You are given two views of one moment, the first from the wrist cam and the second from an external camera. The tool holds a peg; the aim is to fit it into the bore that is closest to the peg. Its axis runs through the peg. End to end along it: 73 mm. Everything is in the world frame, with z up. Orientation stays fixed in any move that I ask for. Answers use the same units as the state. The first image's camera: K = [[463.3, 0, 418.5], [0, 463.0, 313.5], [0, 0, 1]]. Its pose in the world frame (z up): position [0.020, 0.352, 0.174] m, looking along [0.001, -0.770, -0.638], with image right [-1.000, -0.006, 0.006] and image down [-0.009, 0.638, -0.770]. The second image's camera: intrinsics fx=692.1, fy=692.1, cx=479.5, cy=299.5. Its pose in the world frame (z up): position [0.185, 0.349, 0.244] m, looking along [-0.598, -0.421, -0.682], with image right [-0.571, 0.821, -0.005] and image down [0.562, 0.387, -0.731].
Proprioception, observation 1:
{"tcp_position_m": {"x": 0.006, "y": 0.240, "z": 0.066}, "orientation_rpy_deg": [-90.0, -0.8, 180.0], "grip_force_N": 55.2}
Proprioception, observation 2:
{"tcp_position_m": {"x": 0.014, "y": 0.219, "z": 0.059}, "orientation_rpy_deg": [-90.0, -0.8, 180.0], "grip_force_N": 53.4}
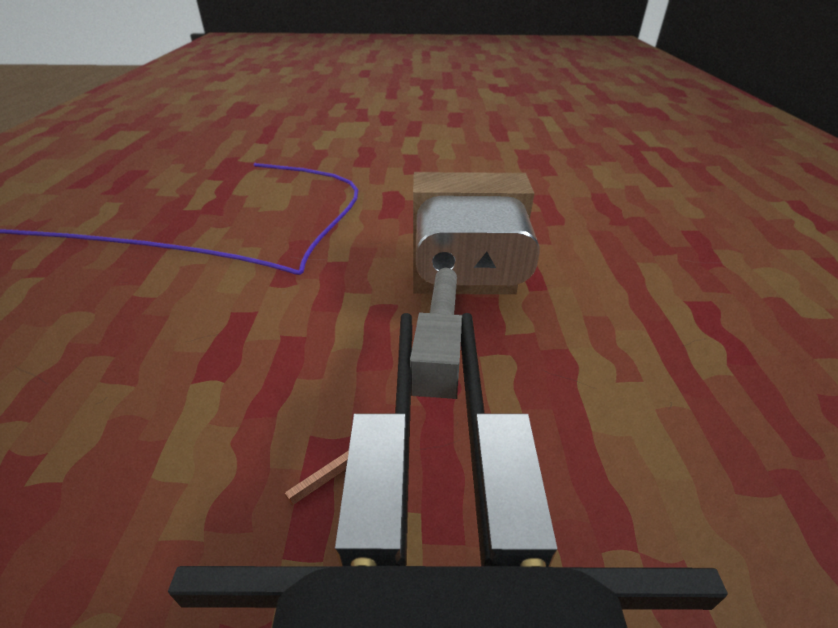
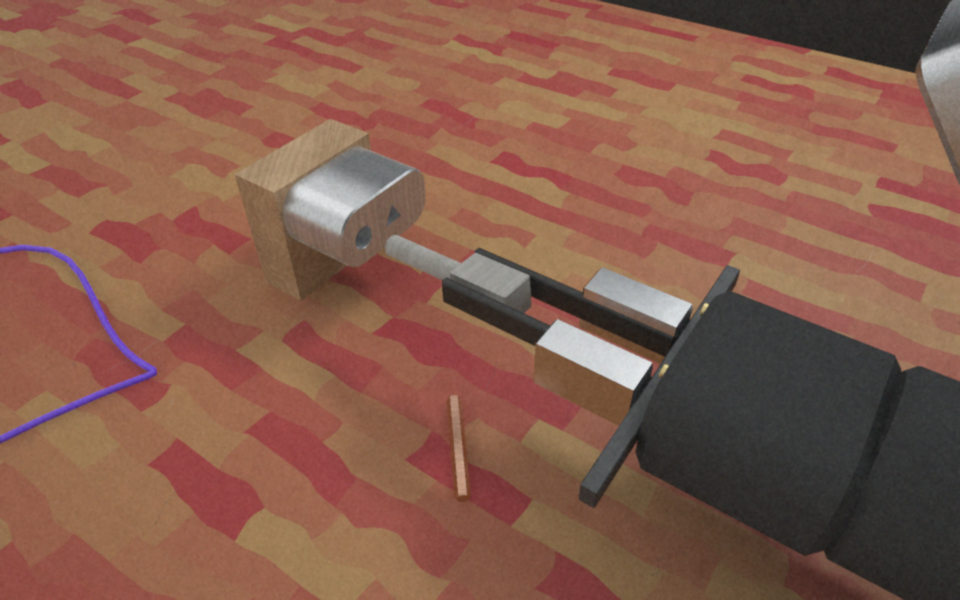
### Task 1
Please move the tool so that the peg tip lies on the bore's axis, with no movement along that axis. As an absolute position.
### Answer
{"x": 0.014, "y": 0.219, "z": 0.056}

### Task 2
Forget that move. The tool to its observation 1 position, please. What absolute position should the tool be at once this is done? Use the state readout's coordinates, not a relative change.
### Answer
{"x": 0.006, "y": 0.240, "z": 0.066}

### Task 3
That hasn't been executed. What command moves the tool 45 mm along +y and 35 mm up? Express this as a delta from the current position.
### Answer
{"x": 0.000, "y": 0.045, "z": 0.035}
